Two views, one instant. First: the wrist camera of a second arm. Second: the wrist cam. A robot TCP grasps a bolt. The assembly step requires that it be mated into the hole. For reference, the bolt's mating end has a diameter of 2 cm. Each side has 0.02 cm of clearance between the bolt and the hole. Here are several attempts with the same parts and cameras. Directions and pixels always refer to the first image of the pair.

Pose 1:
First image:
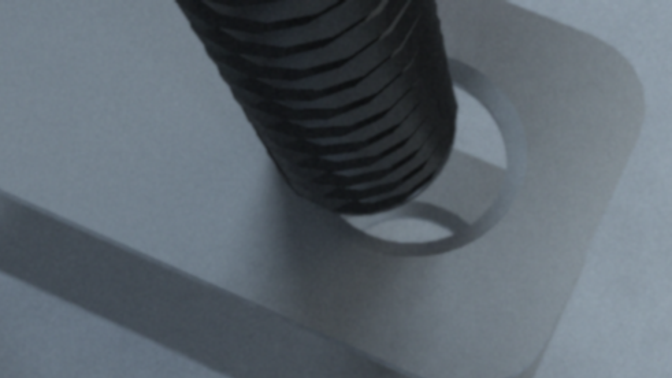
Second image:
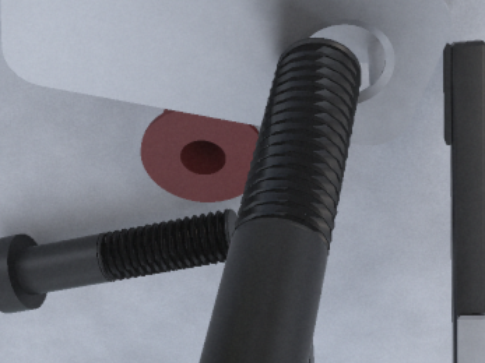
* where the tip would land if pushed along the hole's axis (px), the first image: [365, 140]
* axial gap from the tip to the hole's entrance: 2 mm

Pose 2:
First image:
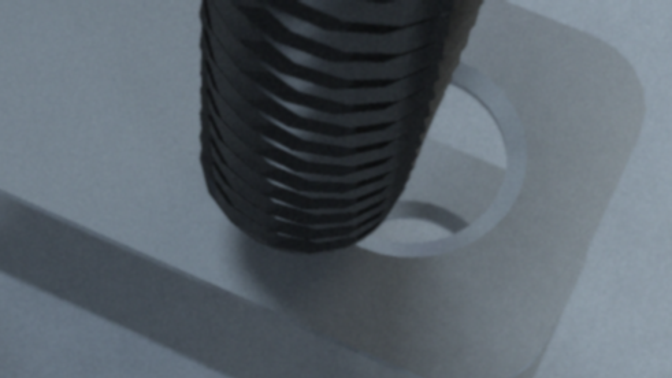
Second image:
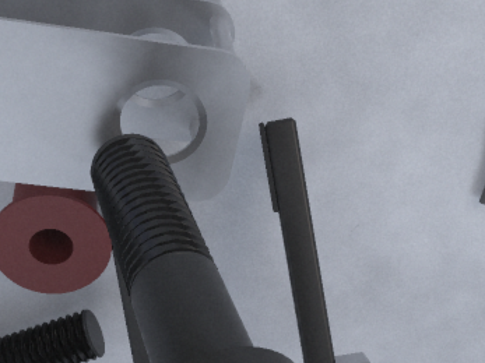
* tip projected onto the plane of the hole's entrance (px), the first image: [309, 198]
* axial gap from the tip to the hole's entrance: 7 mm

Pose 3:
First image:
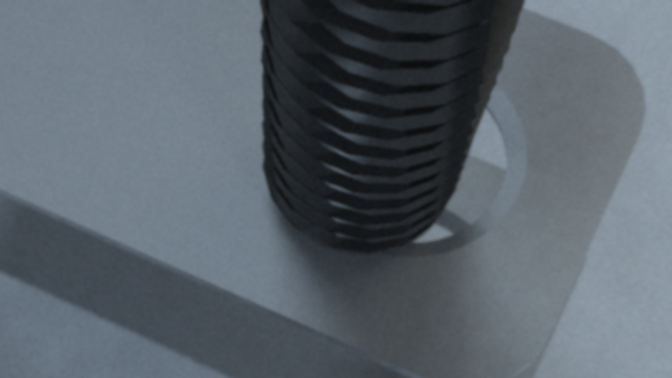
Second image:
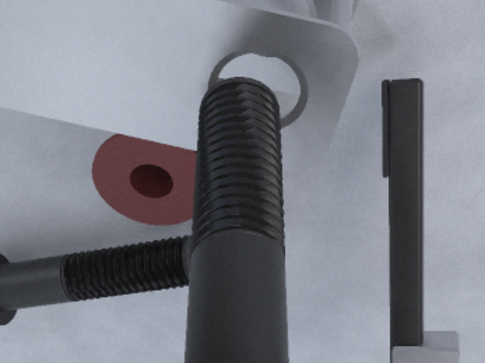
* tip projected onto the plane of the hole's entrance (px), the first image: [360, 176]
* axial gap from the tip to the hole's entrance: 1 mm

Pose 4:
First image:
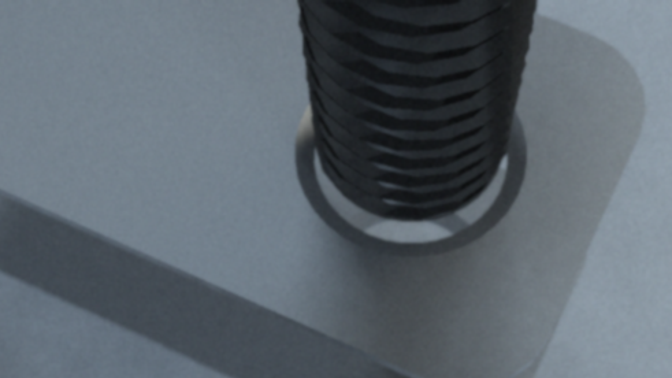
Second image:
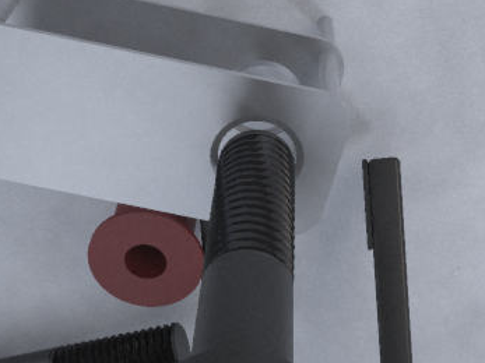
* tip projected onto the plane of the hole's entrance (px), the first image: [410, 150]
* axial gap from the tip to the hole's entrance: 2 mm
